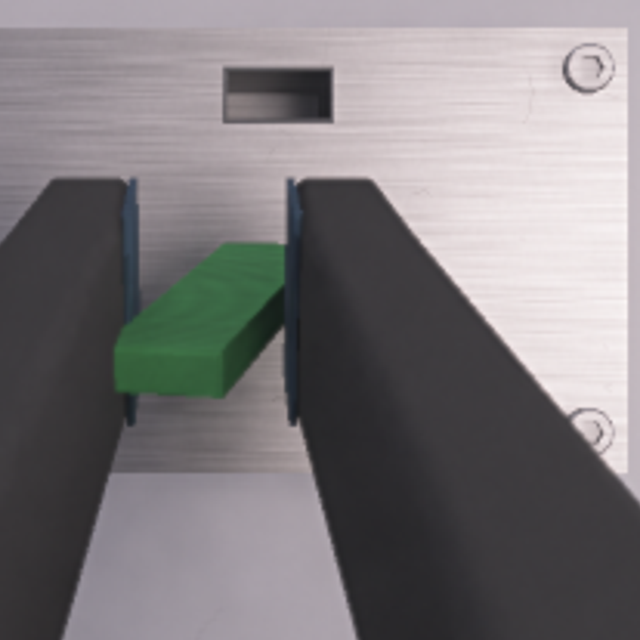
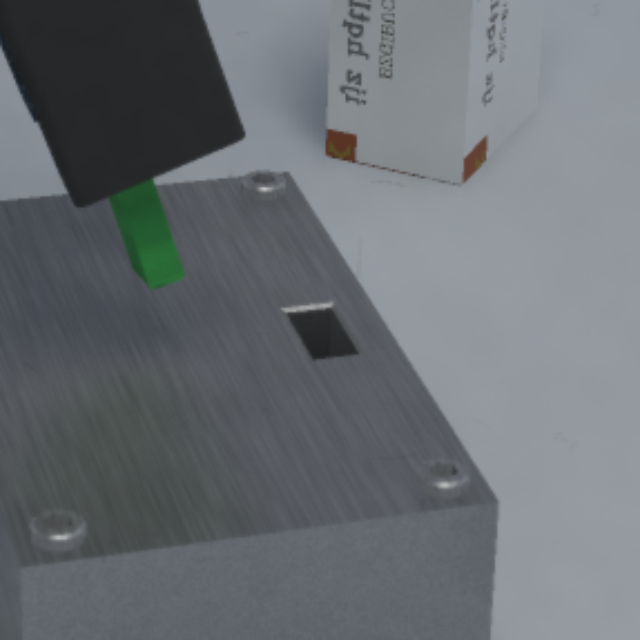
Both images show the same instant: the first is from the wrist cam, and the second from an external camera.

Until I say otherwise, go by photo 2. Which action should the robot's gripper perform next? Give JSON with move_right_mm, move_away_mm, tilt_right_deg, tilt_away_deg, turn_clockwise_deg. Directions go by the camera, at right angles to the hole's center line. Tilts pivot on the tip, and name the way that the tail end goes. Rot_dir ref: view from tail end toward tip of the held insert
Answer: {"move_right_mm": 22.0, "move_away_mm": 5.0, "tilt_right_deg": 19, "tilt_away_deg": -12, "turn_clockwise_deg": 0}
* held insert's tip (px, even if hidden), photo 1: (273, 261)
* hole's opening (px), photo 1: (278, 95)
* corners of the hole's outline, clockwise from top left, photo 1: (226, 70), (330, 70), (330, 119), (226, 119)
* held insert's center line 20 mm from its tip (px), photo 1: (232, 302)
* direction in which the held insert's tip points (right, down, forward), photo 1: [0.27, -0.26, 0.93]
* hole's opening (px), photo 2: (322, 330)
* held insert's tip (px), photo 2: (159, 275)
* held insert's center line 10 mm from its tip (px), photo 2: (136, 206)
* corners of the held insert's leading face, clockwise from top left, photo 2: (138, 272), (165, 262), (182, 279), (154, 289)
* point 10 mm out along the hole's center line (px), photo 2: (325, 265)
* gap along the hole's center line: 10.6 mm
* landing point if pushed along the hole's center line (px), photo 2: (159, 345)
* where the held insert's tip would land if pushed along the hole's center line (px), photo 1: (270, 263)
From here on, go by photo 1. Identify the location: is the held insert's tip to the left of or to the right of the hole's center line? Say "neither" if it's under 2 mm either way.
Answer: neither
